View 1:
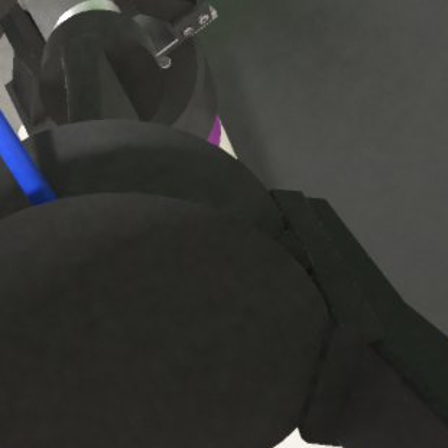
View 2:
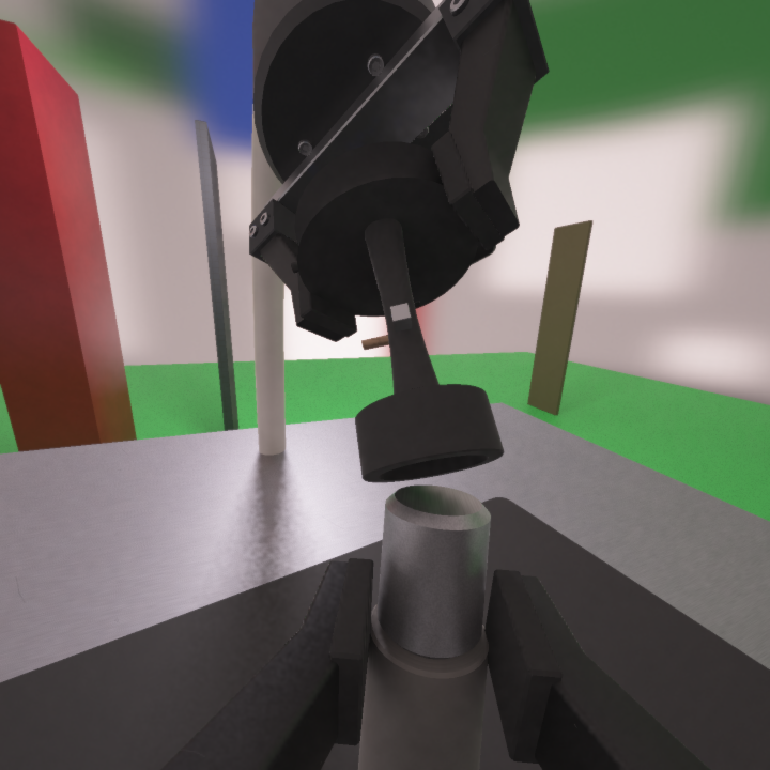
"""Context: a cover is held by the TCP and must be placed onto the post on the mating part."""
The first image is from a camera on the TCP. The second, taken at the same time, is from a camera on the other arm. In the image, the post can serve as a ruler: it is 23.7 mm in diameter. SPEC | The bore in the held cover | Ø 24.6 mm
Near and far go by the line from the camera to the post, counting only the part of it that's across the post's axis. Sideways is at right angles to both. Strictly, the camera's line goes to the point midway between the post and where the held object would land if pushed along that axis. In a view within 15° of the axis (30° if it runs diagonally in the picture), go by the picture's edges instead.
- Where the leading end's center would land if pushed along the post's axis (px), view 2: (430, 500)
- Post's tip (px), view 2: (437, 498)
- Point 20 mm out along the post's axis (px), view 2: (444, 411)
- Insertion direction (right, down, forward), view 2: [-0.08, 1.00, 0.01]
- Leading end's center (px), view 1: (99, 60)
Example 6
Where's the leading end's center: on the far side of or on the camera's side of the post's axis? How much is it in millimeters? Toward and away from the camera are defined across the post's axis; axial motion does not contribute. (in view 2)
Camera's side, 2.1 mm
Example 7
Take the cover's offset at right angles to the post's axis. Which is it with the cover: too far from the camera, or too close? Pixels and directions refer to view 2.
Too close to the camera, 2.1 mm.
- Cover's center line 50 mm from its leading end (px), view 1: (110, 210)
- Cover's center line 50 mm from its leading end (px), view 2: (394, 290)
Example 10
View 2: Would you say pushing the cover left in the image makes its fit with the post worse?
Yes
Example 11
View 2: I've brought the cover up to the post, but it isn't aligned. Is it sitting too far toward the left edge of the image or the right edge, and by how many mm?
The left edge, 1.6 mm
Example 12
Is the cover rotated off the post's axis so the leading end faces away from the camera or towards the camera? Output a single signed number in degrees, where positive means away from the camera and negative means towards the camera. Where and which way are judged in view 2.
-21
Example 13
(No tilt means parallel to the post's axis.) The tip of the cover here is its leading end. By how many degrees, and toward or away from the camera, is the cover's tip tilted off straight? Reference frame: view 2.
21 degrees, toward the camera.
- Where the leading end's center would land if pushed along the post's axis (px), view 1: (88, 44)
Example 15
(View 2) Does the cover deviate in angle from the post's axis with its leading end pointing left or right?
Right
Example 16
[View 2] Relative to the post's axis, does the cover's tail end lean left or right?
Left
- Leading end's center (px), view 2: (432, 468)
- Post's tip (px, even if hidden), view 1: (90, 37)
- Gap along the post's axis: 7.1 mm
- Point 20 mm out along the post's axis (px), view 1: (123, 84)
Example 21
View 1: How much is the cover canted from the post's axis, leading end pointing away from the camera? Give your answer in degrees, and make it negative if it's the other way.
+23
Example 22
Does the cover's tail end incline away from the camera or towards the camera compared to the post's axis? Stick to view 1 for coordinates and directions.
Towards
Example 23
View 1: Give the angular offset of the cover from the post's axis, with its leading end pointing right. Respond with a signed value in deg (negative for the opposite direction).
+15
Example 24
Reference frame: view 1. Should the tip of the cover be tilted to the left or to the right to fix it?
The tip should be tilted to the left.
